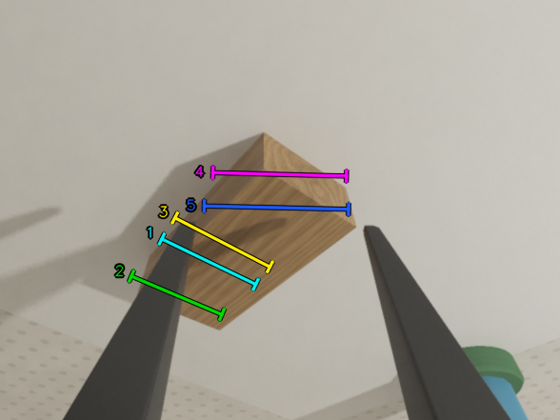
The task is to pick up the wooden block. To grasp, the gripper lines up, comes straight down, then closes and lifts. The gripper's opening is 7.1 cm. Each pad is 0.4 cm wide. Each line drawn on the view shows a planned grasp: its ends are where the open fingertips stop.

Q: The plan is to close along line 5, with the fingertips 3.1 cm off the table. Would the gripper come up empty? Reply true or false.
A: true
